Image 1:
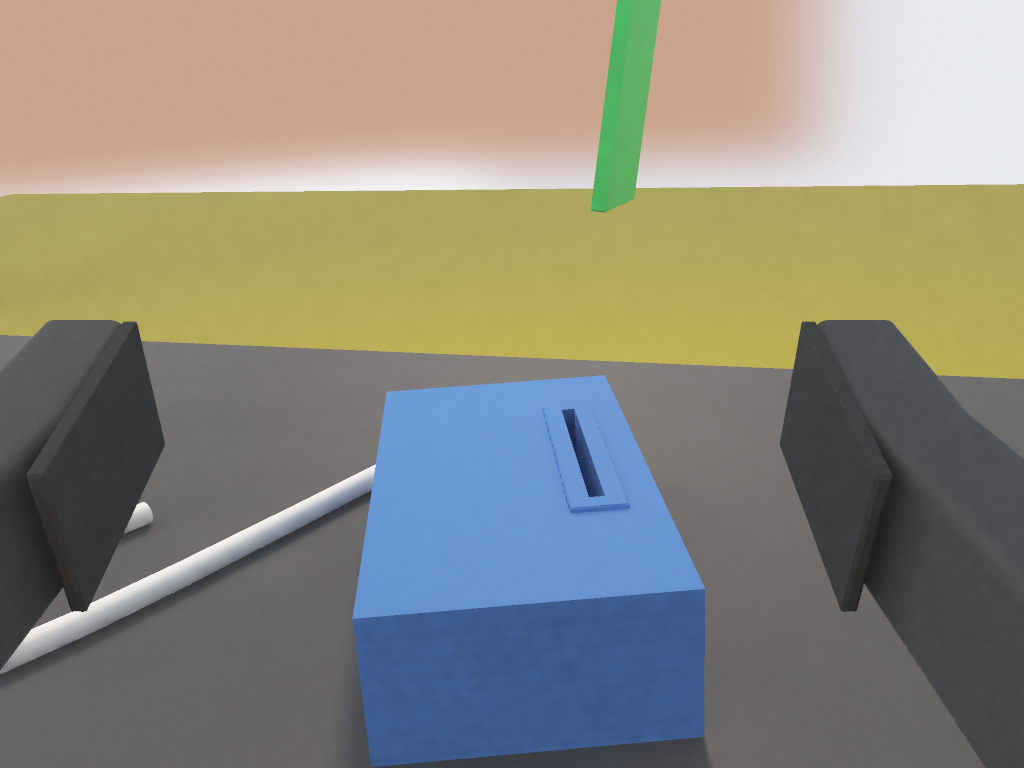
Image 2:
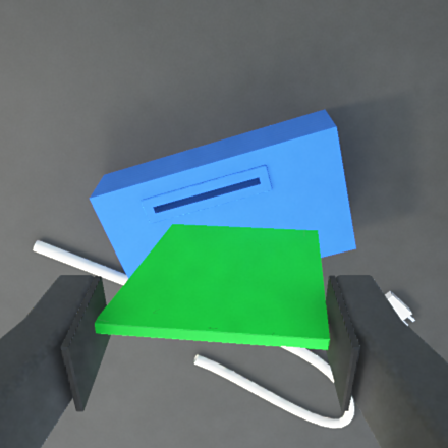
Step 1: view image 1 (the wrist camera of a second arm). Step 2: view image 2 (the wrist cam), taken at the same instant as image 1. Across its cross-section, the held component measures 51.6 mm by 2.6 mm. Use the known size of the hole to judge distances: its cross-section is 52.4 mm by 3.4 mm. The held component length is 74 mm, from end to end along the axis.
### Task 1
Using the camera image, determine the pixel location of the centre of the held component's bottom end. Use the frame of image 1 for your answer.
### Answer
[614, 204]
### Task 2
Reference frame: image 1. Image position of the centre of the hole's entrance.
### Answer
[580, 448]
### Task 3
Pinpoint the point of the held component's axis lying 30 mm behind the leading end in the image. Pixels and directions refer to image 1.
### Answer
[635, 46]
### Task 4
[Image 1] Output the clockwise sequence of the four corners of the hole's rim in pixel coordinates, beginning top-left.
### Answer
[561, 409], [574, 408], [604, 495], [588, 497]
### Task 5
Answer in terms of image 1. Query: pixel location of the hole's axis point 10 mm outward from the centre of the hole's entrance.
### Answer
[579, 408]
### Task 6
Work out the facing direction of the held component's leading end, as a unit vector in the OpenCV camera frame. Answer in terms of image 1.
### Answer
[-0.11, 0.96, 0.24]
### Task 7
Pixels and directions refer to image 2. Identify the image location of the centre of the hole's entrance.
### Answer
[206, 195]
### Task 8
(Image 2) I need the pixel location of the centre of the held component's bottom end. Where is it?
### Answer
[244, 230]
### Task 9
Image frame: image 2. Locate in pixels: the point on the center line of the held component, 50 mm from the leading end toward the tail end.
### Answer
[224, 289]
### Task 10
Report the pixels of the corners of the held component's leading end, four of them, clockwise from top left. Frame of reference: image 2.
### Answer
[172, 223], [318, 230], [317, 237], [172, 230]
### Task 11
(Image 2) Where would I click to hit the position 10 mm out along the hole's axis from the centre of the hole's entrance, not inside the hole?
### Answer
[205, 204]
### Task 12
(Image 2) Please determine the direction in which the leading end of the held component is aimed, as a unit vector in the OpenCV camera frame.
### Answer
[0.12, -0.45, 0.89]
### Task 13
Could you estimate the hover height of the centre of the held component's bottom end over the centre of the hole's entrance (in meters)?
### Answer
0.0602 m
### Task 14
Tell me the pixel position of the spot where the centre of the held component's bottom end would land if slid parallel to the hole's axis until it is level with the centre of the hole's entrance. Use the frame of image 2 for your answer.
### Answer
[241, 171]
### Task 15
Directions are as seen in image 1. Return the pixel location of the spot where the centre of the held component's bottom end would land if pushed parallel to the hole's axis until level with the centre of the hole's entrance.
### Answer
[621, 479]
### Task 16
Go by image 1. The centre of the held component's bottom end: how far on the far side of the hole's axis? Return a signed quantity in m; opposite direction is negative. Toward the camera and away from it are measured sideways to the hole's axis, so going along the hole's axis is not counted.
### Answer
-0.0180
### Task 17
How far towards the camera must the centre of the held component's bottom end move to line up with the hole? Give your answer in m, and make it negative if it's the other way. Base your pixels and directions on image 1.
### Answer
-0.0180
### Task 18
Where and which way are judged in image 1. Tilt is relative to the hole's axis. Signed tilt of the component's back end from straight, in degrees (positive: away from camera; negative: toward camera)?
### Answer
+6°
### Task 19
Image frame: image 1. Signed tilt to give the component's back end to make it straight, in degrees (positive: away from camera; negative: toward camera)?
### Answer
-6°
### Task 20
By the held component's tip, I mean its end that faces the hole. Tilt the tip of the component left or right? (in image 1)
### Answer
Right
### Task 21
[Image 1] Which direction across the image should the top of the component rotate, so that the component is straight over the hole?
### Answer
Left
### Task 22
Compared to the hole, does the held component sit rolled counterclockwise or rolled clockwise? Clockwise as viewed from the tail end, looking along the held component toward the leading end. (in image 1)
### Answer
clockwise
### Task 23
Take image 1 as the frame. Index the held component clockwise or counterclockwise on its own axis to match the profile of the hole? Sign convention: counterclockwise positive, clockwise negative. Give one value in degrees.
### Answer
16
